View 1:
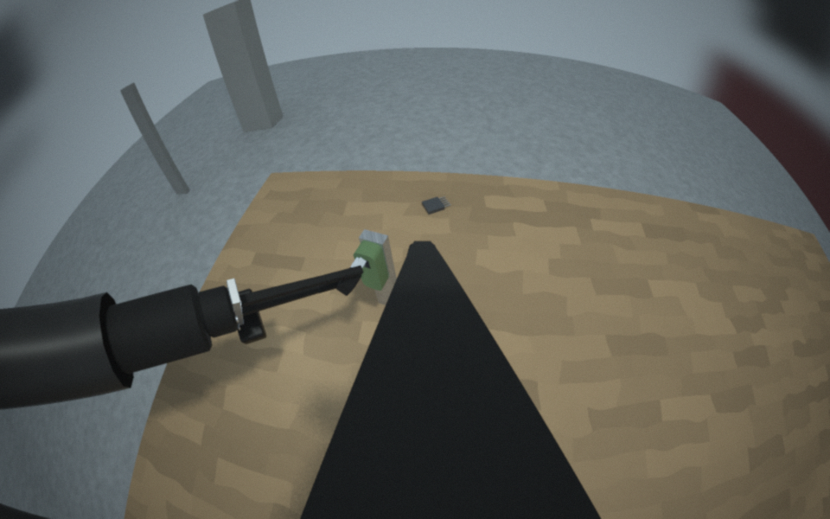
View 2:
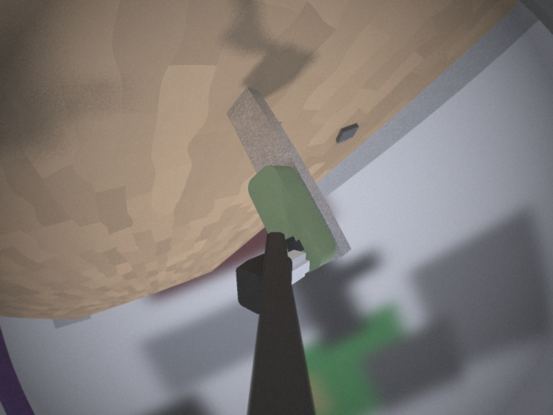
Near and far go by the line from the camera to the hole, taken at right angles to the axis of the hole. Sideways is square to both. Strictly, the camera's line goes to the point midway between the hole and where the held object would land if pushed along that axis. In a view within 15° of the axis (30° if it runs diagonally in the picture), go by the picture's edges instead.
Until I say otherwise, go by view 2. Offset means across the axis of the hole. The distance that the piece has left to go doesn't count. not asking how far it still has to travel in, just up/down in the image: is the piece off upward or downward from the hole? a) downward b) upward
a

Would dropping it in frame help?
No

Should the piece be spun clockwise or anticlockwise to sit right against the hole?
anticlockwise

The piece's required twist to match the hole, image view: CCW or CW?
CCW

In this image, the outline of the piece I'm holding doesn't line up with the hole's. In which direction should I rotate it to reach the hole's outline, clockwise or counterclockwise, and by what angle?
Counterclockwise, 35°.

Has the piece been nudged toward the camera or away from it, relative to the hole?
Toward it
